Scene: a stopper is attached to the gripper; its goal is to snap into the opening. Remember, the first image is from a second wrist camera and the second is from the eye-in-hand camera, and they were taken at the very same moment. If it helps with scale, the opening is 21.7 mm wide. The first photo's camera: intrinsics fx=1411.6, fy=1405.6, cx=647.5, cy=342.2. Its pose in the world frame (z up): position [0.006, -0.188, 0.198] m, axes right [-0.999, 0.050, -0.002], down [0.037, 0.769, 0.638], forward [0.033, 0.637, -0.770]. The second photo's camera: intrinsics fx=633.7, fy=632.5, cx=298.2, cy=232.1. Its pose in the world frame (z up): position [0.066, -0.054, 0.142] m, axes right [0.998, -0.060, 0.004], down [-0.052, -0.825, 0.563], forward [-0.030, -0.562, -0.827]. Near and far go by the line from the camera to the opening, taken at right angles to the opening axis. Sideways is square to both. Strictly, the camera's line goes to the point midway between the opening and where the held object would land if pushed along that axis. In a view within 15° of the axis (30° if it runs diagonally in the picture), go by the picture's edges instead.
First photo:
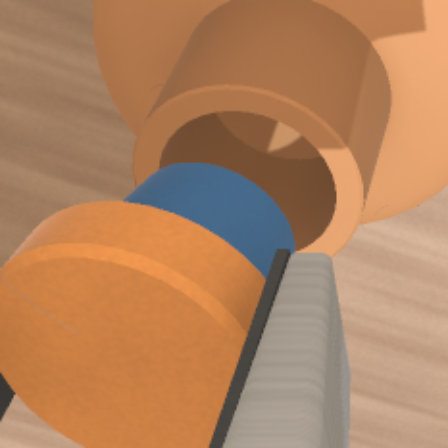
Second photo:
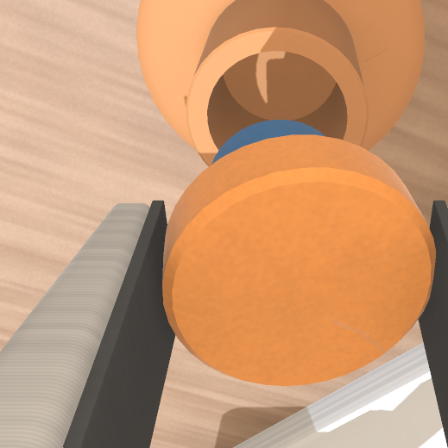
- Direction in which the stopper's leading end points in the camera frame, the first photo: [0.15, -0.63, 0.76]
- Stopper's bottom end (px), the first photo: [215, 232]
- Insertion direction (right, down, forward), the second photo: [0.00, -0.56, 0.83]
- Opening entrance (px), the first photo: [248, 187]

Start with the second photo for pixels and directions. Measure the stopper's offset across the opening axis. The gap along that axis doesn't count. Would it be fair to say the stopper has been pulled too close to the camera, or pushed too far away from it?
pushed

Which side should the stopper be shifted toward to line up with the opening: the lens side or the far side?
the lens side
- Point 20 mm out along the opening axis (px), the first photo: [209, 284]

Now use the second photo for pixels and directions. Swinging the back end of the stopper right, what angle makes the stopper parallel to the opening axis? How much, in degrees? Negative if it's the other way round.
-8.5

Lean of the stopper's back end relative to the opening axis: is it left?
No
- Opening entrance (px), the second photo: [277, 120]
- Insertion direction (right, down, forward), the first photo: [0.00, -0.64, 0.77]
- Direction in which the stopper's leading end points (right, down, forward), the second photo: [-0.15, -0.56, 0.82]
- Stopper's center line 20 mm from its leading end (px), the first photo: [141, 340]
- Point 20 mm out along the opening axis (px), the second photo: [273, 184]
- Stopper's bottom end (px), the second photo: [276, 182]
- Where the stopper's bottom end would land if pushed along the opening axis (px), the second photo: [278, 137]
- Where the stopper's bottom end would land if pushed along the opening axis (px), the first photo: [242, 166]
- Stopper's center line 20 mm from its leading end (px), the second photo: [298, 269]
